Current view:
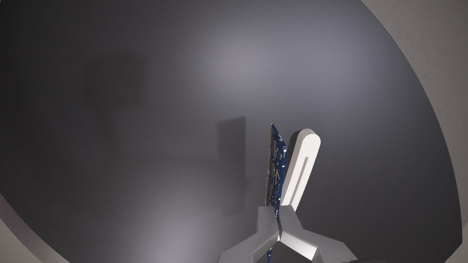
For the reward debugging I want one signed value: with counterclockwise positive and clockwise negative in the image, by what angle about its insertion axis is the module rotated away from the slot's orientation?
9°
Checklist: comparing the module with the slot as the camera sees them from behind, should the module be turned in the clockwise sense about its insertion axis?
Yes
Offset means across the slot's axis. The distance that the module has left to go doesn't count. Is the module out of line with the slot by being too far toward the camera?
Yes
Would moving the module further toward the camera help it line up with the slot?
No
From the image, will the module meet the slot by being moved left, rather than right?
No
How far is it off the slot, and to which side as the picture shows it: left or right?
14 mm to the left
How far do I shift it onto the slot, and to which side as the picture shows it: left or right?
14 mm to the right
